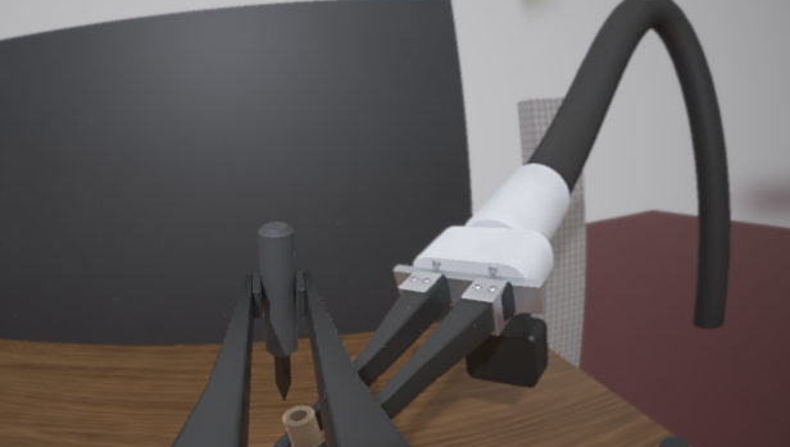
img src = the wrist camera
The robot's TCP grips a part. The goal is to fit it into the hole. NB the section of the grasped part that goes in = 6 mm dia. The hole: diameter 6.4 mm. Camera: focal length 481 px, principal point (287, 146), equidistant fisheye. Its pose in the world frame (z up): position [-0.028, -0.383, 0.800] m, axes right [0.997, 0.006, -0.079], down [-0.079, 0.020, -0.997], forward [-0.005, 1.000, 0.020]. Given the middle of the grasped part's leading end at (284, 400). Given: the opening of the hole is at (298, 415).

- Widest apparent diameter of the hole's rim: 18 px
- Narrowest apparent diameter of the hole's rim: 10 px
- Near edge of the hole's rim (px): (300, 420)
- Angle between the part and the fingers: 90°
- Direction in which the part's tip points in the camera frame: [0.04, 0.99, 0.15]
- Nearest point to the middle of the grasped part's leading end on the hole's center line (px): (295, 407)
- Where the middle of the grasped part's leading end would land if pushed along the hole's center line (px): (287, 408)
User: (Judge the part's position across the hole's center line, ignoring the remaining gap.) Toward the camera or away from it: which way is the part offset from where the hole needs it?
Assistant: Away
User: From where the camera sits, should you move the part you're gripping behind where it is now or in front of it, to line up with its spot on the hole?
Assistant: In front
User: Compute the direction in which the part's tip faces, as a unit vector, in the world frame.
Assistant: [-0.04, 0.17, -0.98]
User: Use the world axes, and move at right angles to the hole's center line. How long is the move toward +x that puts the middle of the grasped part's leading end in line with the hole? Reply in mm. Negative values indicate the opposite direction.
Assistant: 4.1
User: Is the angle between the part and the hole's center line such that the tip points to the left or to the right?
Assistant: Left
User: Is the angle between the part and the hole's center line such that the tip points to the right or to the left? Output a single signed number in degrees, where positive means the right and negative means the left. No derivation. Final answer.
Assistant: -11
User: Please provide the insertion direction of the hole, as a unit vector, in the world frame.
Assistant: [0.17, 0.14, -0.98]
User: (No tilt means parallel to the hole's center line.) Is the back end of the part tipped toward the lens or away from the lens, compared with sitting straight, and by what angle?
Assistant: Toward the lens, 4°
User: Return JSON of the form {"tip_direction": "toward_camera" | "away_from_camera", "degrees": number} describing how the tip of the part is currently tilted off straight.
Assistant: {"tip_direction": "away_from_camera", "degrees": 4}
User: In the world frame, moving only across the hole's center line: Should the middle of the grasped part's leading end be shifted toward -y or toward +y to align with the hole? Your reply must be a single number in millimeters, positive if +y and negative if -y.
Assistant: -5.9
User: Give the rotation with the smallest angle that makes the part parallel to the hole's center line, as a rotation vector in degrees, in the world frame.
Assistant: [-2, -12, -2]
